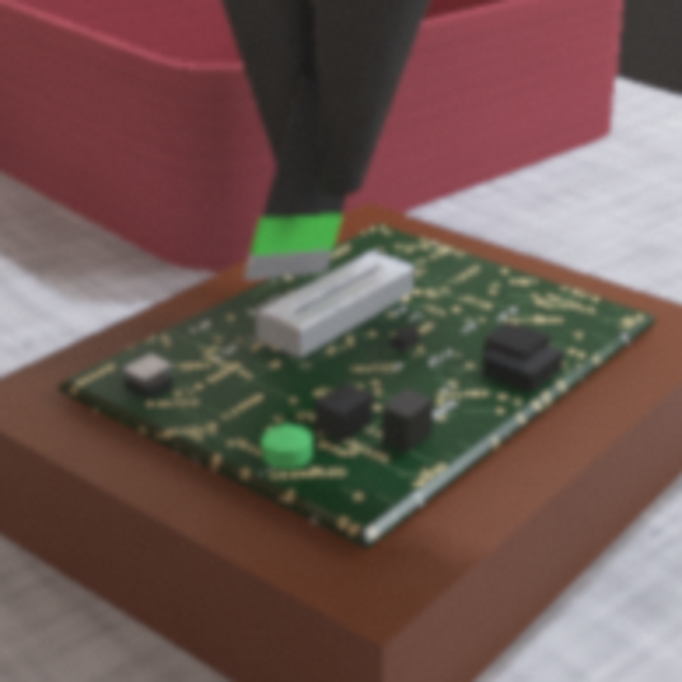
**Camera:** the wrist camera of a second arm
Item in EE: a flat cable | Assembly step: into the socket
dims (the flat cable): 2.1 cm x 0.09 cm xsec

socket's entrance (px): [338, 287]
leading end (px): [286, 274]
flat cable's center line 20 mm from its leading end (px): [320, 156]
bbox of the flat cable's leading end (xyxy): [243, 269, 325, 280]
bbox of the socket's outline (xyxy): [290, 264, 382, 312]
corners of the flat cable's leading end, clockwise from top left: [243, 278], [321, 269], [325, 271], [247, 280]
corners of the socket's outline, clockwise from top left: [290, 309], [375, 264], [382, 266], [297, 312]
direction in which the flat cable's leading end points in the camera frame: [-0.28, 0.95, 0.15]
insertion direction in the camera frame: [-0.02, 0.94, 0.33]
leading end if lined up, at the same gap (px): [338, 268]
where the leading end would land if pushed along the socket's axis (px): [286, 293]
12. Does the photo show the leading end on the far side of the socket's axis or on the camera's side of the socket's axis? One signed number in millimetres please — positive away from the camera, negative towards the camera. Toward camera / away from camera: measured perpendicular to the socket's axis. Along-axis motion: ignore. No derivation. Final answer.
-2
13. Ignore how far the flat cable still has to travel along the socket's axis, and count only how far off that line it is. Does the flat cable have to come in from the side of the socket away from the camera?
No
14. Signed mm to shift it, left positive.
-8 mm
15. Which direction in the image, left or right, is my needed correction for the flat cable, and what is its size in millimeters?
Right, 8 mm
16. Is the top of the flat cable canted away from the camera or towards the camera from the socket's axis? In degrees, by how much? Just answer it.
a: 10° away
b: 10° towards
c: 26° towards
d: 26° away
a
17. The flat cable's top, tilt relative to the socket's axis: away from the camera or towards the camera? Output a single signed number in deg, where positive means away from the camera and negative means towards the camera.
10
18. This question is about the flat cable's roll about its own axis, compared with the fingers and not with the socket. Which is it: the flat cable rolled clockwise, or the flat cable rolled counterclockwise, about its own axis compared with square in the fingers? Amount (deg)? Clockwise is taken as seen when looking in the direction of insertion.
clockwise, 6°
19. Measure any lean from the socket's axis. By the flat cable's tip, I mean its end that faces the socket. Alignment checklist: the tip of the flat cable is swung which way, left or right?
left
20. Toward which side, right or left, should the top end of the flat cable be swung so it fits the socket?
left
